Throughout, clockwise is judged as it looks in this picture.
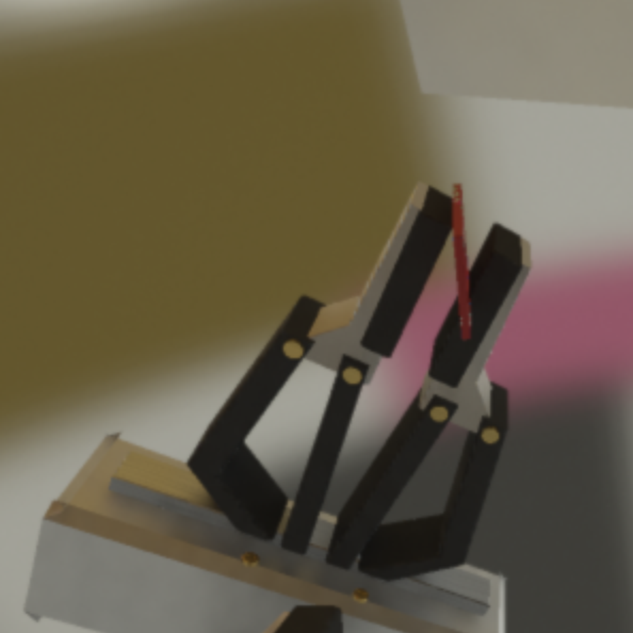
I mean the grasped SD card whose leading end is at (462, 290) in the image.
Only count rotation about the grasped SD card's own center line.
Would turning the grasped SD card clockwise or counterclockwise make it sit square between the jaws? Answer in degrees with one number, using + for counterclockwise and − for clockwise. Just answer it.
-30
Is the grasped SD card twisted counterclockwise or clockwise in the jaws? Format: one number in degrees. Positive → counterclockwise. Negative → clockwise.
30
